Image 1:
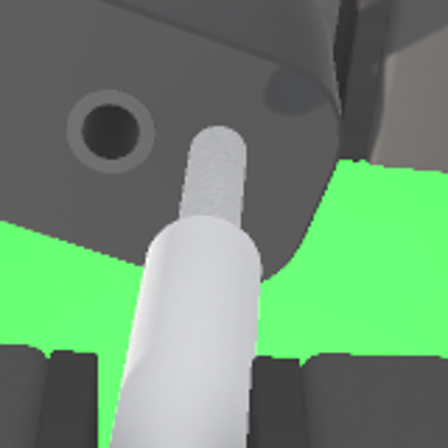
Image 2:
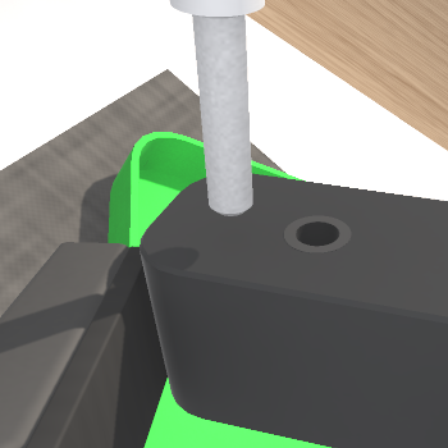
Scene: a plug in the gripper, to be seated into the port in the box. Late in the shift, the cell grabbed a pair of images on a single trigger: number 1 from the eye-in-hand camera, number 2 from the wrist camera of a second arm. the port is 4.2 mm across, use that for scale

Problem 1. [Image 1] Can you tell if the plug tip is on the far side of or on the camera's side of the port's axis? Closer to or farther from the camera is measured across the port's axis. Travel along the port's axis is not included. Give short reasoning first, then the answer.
Image 1: tip at (218, 149), port at (110, 131)
Image 2: tip at (231, 208), port at (317, 234)
Let g be the gap along the axis, d the offset away from image 1's camera, and s the offset to the right in image 1
s ≈ 7.8 mm
In image 1 it looks -0.2 mm out along the axis: 0.39 g + 0.92 d - 0.08 s = -0.2
In image 2 it looks 2.5 mm out along the axis: 0.83 g + 0.55 d + 0.04 s = 2.5
Solving: g = 3.2 mm, d = -0.9 mm
Answer: camera's side

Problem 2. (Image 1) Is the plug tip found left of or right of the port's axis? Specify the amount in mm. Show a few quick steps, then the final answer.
Tip at (218, 149), port at (110, 131)
Gap along the axis ≈ 3.3 mm
Pushed straight in, it lands at (219, 131)
Its miss has a component of 108.0 px right
Scale that way ≈ 13.82 px/mm
Offset = 108.0 / 13.82 = 7.8 mm
Answer: 7.8 mm right

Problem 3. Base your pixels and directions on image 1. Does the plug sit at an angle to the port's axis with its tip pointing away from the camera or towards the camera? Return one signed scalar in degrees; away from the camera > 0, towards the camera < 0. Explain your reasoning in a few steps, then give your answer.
Tip at (218, 149)
30 mm back along its center line: (189, 371)
If it were straight, that would be at (214, 371)
The difference has a component of 2.3 px away from the camera
At about 15.72 px/mm, that's 2.3 / 15.72 = 0.1 mm
Its back end leans asin(0.1 / 30) = 0° that way
Answer: 0

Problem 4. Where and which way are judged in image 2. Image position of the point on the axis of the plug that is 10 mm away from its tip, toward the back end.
(224, 103)

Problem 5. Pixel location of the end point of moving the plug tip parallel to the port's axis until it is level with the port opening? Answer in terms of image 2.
(234, 237)

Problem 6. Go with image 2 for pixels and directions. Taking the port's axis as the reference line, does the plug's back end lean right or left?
right

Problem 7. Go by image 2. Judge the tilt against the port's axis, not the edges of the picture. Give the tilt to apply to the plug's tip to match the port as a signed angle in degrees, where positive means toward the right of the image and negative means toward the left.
+3°
